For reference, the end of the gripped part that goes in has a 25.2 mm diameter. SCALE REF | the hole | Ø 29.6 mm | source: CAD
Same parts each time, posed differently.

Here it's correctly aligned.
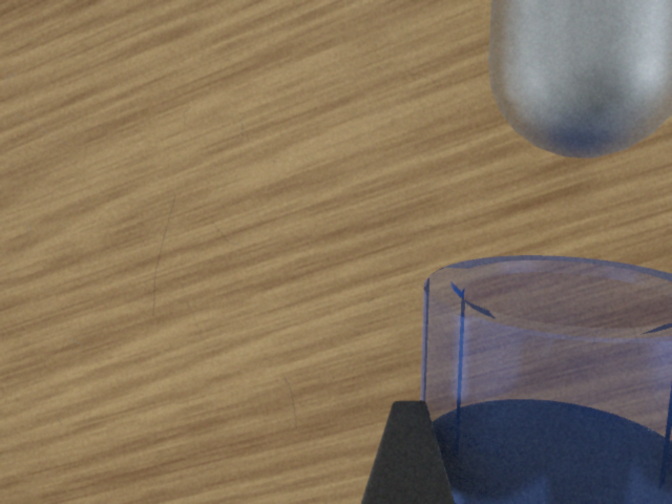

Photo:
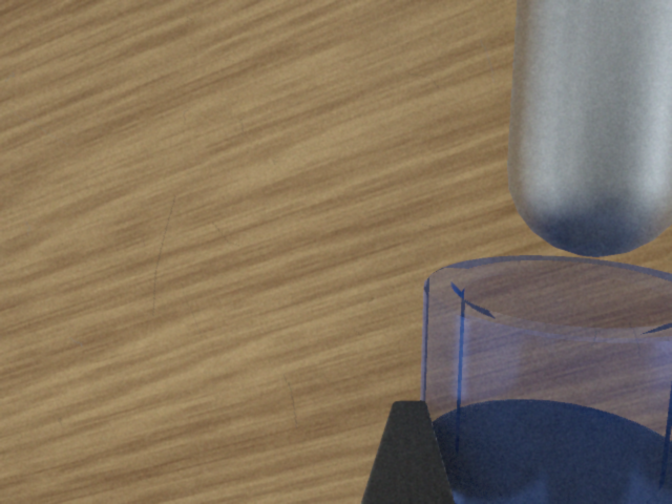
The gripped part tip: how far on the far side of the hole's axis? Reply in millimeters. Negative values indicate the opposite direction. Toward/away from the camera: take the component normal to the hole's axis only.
8
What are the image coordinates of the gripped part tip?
(589, 253)
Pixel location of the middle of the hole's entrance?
(569, 288)
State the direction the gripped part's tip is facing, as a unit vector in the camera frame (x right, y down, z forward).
[0.00, 0.97, 0.23]
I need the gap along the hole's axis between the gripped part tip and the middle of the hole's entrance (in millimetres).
4

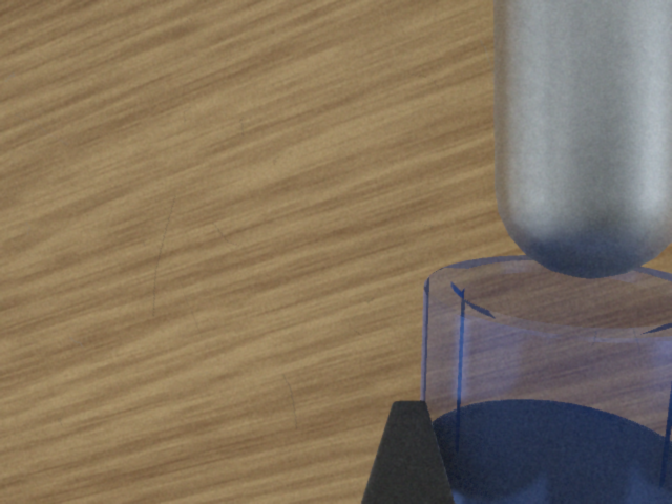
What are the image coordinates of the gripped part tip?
(588, 274)
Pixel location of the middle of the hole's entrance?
(569, 288)
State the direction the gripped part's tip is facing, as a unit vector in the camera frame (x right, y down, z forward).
[0.05, 0.98, 0.21]
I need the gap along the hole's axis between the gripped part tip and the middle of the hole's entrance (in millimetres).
2

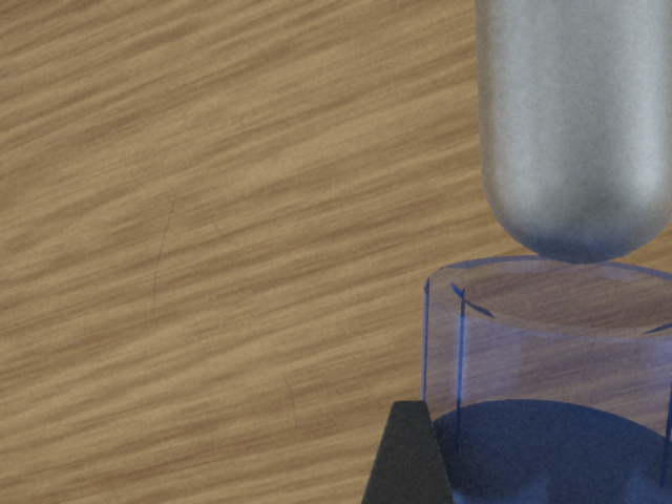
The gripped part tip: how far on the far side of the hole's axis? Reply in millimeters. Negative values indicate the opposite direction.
-6
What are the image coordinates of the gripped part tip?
(582, 260)
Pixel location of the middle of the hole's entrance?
(569, 288)
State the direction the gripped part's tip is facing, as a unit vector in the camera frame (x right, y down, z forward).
[0.07, 0.98, 0.19]
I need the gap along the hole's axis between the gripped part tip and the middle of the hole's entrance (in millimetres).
6

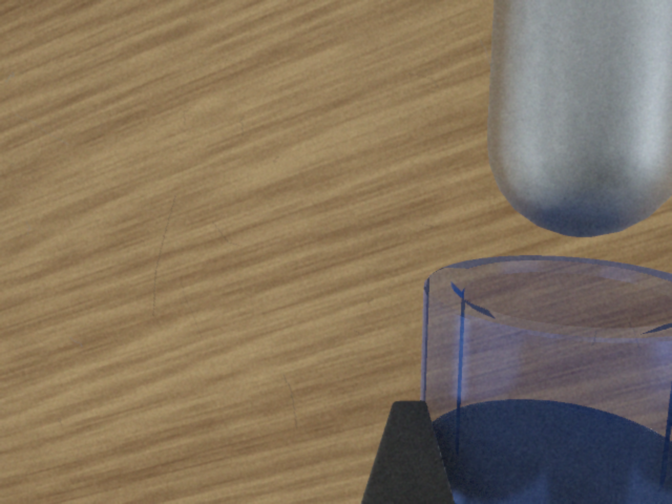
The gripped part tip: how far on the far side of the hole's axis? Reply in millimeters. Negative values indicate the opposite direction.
-2
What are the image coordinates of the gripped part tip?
(578, 233)
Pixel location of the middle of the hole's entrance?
(569, 288)
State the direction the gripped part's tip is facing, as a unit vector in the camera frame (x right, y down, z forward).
[0.00, 0.97, 0.23]
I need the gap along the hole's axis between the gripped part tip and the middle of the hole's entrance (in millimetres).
8

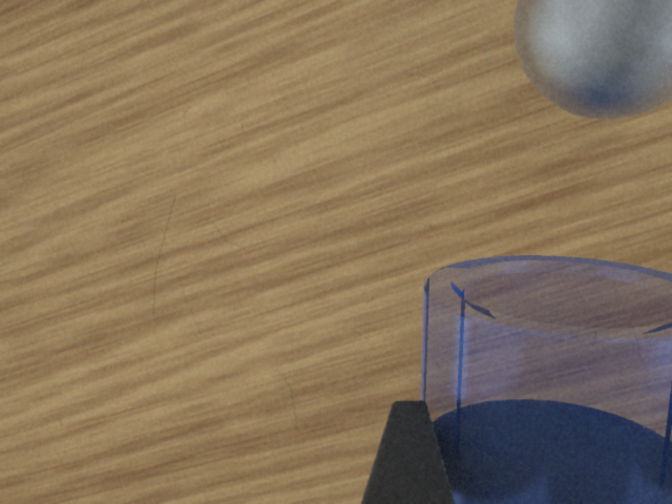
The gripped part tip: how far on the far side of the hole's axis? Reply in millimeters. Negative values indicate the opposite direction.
3
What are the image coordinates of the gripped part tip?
(574, 110)
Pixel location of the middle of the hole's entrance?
(569, 288)
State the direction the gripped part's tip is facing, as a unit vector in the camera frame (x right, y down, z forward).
[-0.25, 0.85, 0.47]
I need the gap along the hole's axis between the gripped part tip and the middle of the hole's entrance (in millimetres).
24

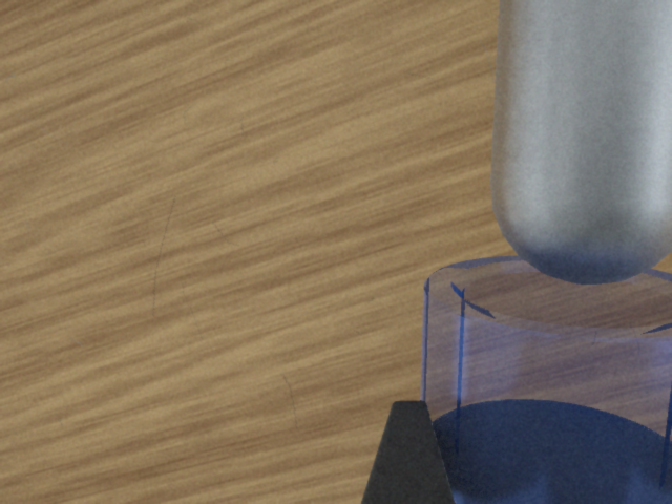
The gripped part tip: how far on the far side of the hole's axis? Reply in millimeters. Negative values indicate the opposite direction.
-5
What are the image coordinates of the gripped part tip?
(582, 279)
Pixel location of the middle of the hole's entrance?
(569, 288)
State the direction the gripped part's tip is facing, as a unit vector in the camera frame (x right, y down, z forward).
[0.00, 0.97, 0.23]
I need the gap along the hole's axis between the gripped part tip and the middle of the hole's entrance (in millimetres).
3

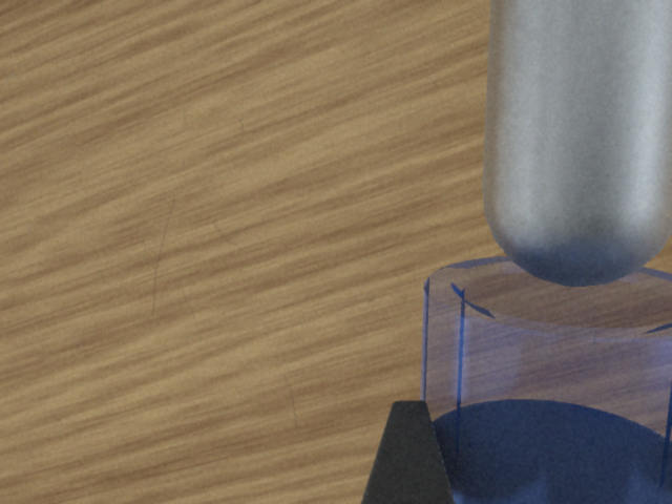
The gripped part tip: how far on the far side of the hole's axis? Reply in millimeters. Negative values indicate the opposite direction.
-2
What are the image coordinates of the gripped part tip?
(571, 281)
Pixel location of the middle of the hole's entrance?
(569, 288)
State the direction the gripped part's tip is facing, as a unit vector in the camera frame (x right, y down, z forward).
[0.00, 0.97, 0.23]
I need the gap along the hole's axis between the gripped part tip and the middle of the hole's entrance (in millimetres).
2
